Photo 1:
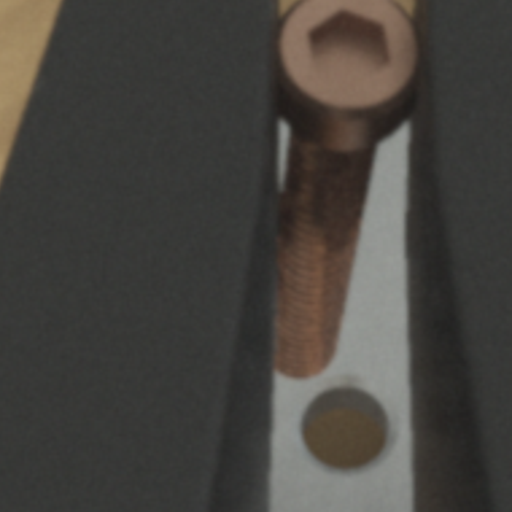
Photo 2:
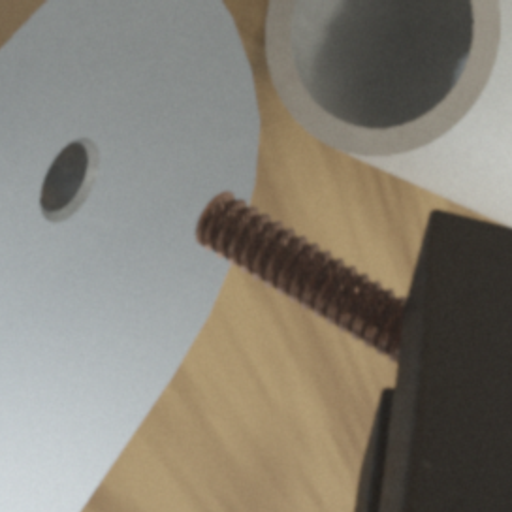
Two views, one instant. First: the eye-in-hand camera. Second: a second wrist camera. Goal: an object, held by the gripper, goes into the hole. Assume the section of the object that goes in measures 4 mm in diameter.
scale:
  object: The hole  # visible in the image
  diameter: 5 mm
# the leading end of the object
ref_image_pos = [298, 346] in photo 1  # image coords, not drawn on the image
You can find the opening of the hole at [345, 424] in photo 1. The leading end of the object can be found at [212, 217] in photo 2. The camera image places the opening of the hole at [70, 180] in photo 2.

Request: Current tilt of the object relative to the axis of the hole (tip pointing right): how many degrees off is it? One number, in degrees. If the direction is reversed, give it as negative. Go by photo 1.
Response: -4
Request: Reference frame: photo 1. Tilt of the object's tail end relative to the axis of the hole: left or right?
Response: Right
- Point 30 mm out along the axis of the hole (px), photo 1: [354, 178]
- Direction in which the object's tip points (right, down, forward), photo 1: [-0.06, 0.43, 0.90]
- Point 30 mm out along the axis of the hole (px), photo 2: [464, 388]
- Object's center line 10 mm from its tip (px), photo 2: [342, 295]
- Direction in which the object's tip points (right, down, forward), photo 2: [-0.84, -0.52, 0.18]
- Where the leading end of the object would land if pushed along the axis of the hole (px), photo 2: [75, 145]
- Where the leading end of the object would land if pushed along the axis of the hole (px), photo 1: [299, 421]
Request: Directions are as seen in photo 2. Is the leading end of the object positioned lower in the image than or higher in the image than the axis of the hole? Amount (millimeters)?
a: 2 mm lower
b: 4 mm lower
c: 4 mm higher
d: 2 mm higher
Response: d
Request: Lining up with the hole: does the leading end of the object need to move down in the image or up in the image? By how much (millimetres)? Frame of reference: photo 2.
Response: Down, 2 mm
